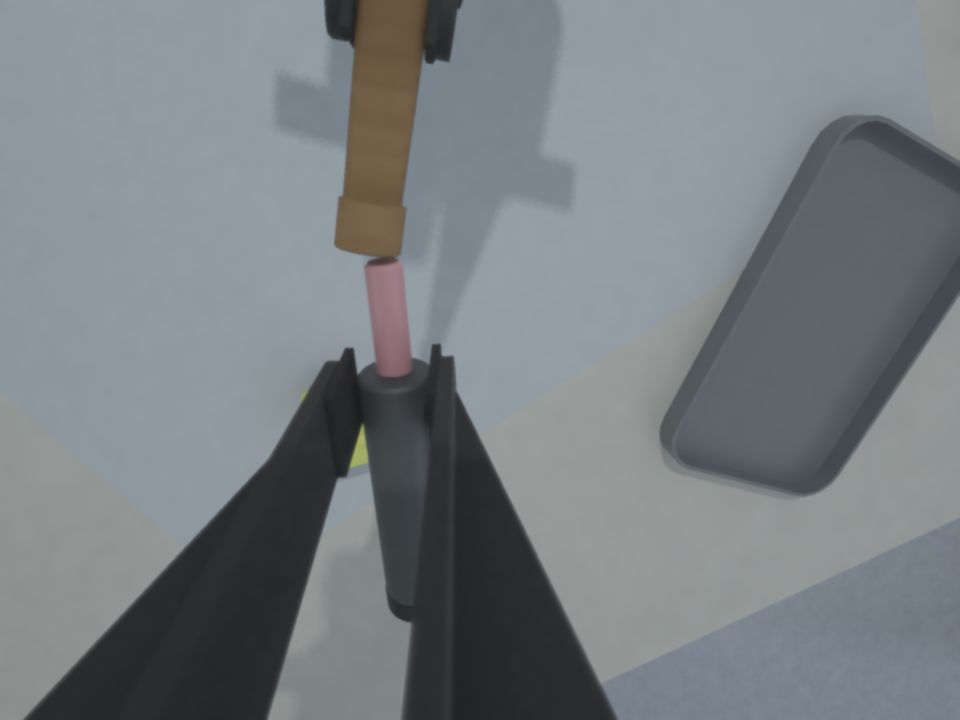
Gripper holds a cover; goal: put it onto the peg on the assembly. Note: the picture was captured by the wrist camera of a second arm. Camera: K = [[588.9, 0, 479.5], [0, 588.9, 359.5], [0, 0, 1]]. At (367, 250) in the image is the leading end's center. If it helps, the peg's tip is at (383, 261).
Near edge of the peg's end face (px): (383, 265)
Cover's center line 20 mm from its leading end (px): (380, 132)
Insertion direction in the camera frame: [0.03, 0.90, 0.44]
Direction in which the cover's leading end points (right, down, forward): [-0.17, 0.94, 0.30]
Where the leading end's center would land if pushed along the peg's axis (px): (368, 261)
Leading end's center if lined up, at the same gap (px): (381, 250)
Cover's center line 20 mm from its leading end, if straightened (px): (353, 130)
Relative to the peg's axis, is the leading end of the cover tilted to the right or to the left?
Left
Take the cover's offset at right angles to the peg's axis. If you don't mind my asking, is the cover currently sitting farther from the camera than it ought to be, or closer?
farther
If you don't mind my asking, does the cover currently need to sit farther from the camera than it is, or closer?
closer
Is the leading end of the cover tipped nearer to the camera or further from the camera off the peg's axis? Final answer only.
Nearer
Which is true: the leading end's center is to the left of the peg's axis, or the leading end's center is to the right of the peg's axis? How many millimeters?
2.5 mm left
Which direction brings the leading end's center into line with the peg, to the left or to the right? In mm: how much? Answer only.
2.5 mm right
